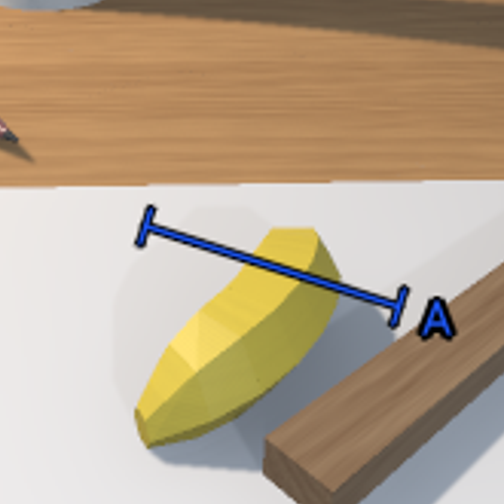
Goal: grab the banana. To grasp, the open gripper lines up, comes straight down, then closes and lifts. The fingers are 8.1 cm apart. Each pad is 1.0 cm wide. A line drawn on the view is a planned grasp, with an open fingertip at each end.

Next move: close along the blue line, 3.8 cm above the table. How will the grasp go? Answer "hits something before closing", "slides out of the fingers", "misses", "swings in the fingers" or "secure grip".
misses
